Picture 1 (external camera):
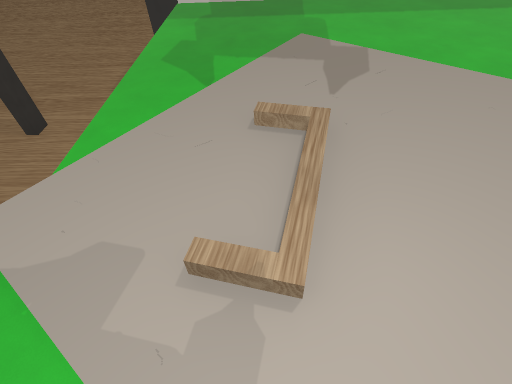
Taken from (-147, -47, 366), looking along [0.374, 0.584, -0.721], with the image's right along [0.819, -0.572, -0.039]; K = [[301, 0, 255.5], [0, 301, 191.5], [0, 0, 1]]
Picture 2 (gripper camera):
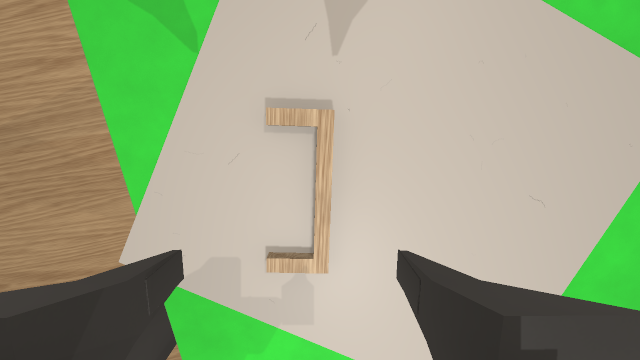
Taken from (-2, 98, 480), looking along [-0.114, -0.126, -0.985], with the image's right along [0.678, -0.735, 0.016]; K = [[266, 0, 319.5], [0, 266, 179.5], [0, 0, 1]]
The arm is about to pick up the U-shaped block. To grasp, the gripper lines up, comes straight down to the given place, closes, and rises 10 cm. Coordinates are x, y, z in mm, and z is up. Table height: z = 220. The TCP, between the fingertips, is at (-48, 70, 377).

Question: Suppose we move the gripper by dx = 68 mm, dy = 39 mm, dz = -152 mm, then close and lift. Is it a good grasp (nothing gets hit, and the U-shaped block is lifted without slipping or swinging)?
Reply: No
